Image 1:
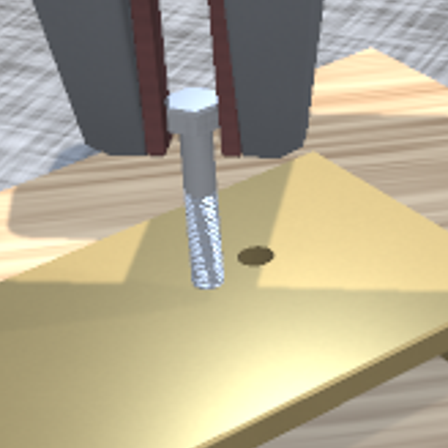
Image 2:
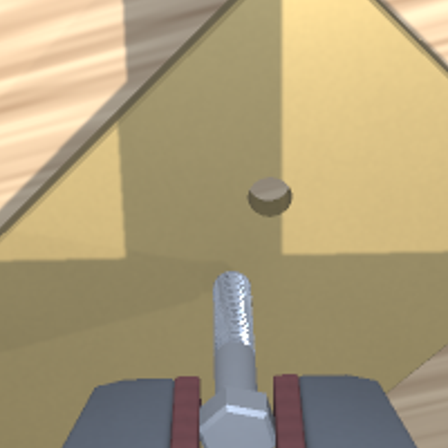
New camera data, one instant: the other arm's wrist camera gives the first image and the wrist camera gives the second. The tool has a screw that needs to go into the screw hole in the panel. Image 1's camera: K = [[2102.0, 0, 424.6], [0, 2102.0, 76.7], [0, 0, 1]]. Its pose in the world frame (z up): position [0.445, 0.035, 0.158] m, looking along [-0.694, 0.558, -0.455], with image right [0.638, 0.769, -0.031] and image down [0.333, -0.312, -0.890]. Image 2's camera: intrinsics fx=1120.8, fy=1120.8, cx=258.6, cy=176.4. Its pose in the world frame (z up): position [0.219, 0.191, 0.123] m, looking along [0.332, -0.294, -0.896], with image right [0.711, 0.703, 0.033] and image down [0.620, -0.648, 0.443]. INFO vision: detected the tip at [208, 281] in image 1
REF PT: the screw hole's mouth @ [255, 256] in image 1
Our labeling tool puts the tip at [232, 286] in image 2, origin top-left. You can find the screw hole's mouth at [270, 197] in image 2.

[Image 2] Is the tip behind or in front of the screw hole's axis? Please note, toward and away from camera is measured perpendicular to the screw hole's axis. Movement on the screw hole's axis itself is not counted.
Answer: behind
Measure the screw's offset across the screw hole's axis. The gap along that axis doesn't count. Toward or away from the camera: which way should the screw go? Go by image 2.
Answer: Toward the camera
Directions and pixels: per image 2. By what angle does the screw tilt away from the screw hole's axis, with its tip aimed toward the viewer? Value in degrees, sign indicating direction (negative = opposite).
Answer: 0
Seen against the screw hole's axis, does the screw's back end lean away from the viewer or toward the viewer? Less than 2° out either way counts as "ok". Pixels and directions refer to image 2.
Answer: ok
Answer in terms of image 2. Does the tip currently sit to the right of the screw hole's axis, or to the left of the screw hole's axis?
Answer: left
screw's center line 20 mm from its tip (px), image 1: [196, 134]
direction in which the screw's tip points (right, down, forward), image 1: [0.02, 0.89, 0.46]
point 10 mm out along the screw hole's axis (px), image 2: [274, 245]
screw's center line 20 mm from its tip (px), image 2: [236, 405]
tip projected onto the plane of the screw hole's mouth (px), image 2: [231, 275]
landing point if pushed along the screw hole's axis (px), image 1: [209, 296]
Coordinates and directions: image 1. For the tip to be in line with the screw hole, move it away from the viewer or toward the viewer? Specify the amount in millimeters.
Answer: away, 8.2 mm
